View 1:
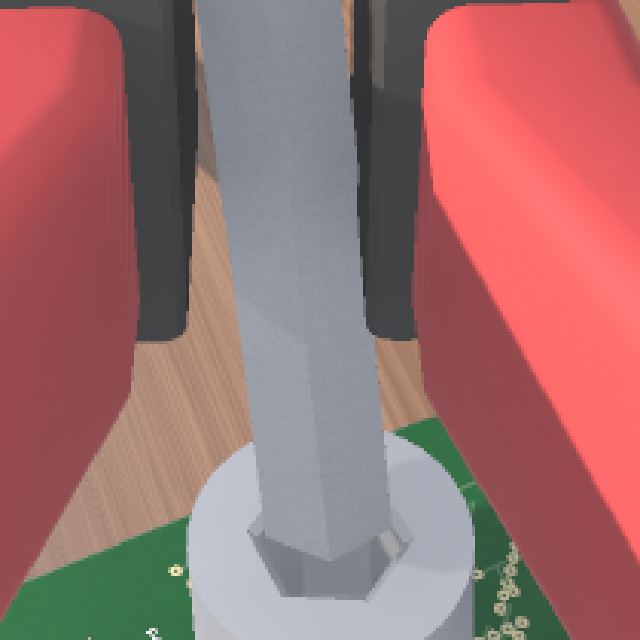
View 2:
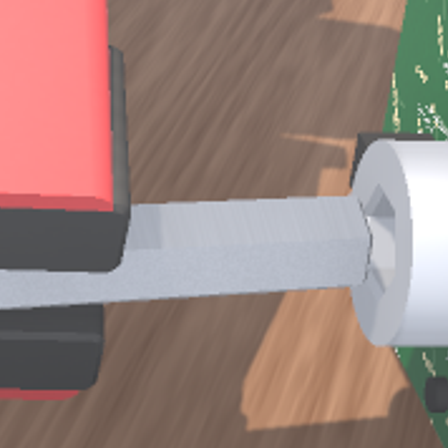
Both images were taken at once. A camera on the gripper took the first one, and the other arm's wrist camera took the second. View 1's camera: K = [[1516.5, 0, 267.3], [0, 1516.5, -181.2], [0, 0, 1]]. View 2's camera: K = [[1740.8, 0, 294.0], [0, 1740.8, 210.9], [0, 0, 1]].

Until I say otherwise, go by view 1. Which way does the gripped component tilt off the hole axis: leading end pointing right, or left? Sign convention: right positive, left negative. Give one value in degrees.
3
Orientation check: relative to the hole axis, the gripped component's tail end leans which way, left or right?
left
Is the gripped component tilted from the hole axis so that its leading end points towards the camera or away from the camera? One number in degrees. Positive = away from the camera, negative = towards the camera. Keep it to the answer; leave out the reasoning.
-6
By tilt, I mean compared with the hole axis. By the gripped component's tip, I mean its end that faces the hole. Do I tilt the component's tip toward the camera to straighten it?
No.
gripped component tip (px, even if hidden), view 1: [328, 511]
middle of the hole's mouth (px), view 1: [330, 534]
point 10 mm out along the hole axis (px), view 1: [326, 423]
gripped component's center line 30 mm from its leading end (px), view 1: [283, 111]
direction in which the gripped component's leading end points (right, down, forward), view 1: [0.10, 0.94, 0.32]
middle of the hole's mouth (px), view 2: [378, 243]
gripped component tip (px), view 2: [355, 241]
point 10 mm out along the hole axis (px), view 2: [273, 242]
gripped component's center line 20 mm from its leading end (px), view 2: [147, 252]
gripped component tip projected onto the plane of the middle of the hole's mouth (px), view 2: [378, 241]
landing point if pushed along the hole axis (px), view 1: [329, 535]
